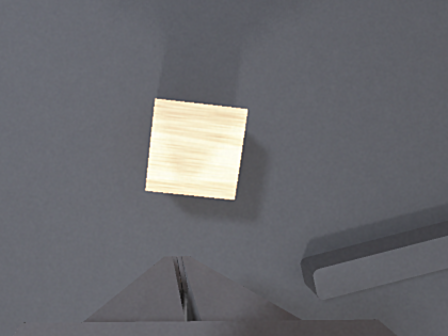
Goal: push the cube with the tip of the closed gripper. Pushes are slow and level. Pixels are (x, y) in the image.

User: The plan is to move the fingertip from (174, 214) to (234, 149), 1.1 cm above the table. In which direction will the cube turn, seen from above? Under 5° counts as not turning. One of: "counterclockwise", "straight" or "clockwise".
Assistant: counterclockwise
